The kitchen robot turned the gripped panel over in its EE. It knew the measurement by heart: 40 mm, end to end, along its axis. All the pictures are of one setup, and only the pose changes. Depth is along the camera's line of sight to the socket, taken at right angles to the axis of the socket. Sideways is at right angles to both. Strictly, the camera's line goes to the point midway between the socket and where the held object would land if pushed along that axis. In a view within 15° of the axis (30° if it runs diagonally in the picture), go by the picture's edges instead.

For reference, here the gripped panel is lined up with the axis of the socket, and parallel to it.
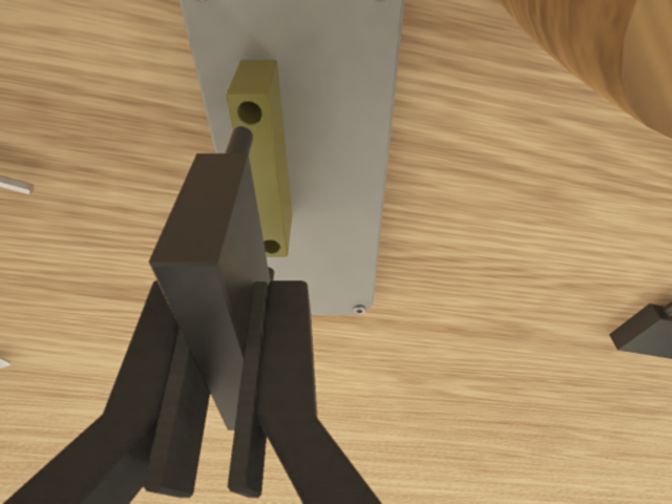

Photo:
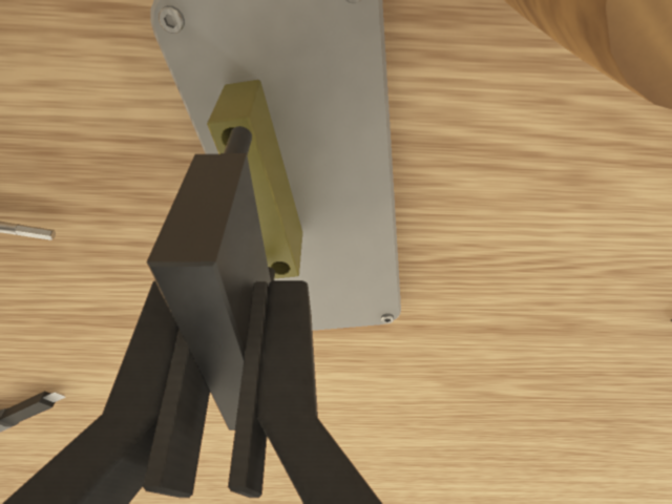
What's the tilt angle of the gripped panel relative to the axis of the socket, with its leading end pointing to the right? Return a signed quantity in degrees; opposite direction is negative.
0.0
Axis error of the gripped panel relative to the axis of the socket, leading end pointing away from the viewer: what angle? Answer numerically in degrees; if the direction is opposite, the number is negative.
0.0
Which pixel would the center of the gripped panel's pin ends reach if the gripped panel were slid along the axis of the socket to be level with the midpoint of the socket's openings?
(258, 204)

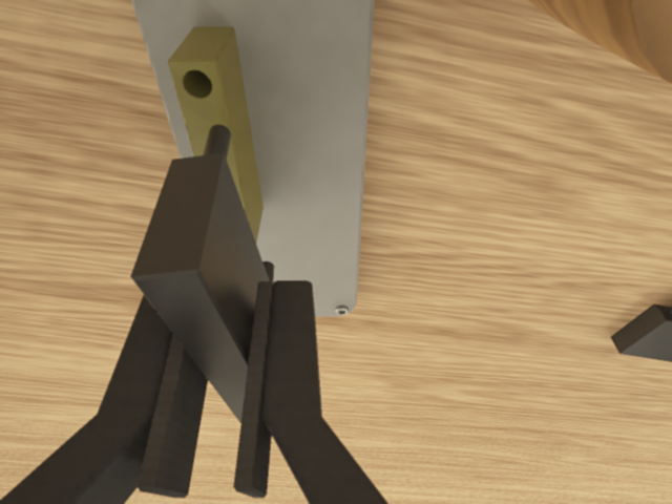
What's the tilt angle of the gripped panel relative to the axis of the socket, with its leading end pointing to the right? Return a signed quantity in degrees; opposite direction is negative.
-4.2
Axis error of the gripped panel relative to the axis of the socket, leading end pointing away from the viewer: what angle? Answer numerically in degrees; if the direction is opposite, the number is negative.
-0.9
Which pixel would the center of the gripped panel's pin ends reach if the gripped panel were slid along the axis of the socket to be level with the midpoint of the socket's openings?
(248, 204)

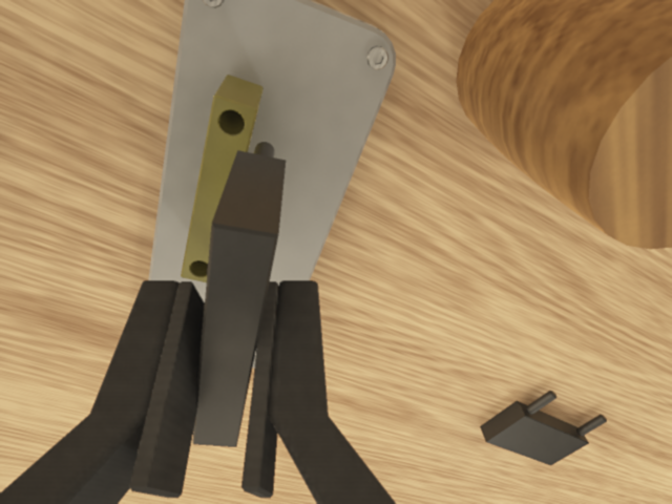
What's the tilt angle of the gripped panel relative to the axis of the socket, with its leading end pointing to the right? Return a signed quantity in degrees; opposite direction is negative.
0.9
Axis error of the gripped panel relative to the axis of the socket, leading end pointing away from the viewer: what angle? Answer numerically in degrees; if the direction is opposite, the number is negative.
0.0
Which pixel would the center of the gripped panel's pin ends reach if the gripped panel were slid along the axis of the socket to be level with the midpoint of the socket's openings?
(253, 225)

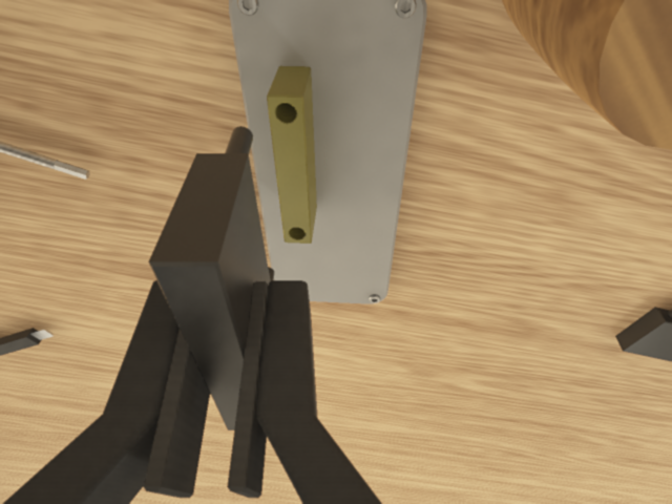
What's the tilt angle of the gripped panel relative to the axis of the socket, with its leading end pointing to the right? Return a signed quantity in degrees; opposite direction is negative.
-3.3
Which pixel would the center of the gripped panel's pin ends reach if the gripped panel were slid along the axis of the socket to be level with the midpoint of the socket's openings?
(272, 161)

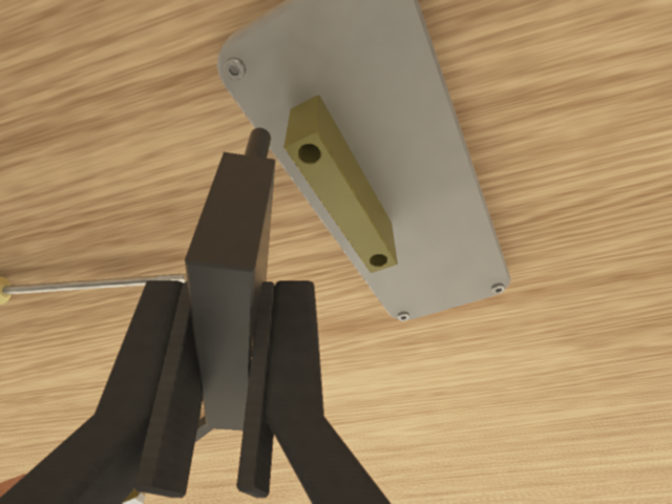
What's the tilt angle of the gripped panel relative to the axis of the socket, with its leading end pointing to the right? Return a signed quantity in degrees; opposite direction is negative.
0.0
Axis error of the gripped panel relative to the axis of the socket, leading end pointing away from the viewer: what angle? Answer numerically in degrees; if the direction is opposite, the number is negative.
0.0
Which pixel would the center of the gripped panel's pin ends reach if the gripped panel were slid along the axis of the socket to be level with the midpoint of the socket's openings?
(262, 190)
